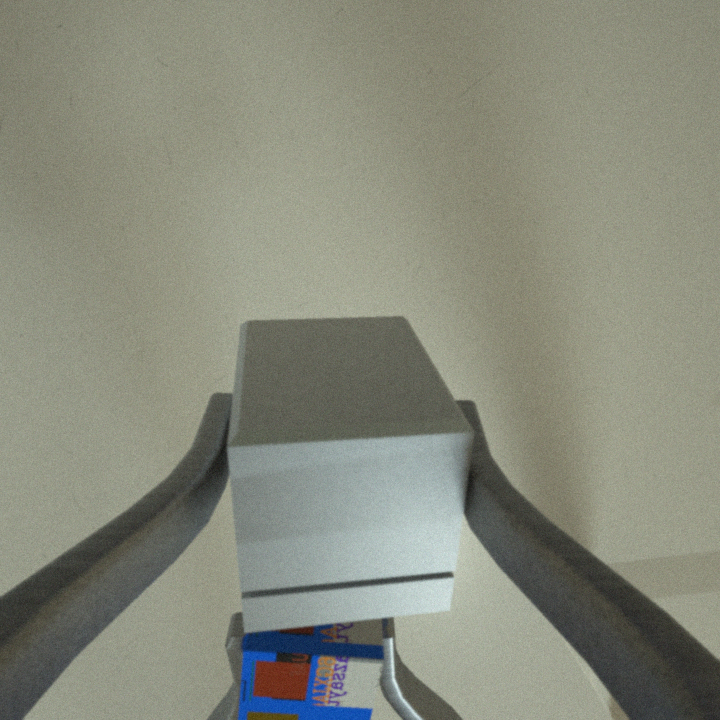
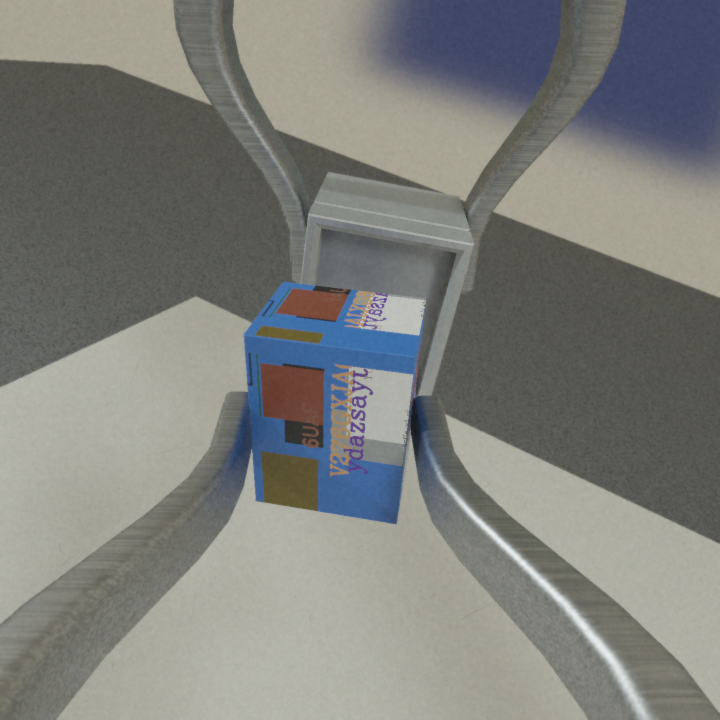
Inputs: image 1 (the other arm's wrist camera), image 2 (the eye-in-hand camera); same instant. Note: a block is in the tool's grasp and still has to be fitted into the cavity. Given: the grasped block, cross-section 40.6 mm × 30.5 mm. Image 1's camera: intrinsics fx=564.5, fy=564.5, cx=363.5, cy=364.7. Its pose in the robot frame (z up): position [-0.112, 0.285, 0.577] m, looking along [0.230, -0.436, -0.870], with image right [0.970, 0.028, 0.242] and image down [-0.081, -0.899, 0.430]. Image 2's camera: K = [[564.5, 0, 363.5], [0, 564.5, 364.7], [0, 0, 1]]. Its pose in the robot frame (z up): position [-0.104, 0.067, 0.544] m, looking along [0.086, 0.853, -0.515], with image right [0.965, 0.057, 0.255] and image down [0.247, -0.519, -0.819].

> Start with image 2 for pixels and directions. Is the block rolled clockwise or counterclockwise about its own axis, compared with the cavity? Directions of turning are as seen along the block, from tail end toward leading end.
Counterclockwise

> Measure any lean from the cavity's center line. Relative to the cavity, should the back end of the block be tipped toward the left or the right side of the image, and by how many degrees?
Toward the right side, 7 degrees

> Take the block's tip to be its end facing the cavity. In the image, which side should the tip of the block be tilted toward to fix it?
Left

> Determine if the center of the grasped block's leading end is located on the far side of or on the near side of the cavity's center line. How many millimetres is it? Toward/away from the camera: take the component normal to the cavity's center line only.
Far side, 3.3 mm

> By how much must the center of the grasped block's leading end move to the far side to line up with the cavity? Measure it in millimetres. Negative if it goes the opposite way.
-3.3

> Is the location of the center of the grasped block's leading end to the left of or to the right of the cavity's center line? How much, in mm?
Left, 4.0 mm
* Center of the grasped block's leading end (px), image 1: x=318, y=581
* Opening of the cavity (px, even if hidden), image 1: x=335, y=531
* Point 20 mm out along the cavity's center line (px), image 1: x=335, y=594
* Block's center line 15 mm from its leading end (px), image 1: x=312, y=623
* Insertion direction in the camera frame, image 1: [0.03, -0.90, -0.44]
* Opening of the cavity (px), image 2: x=373, y=322
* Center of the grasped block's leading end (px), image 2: x=350, y=371
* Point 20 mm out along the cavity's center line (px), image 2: x=369, y=363
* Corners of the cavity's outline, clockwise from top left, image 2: x=320, y=230, x=457, y=255, x=418, y=400, x=300, y=380
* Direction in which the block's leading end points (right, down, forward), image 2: [0.17, -0.51, 0.84]
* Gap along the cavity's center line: 19.0 mm
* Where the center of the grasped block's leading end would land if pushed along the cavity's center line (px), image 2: x=356, y=332
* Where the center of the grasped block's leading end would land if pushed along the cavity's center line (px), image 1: x=318, y=522
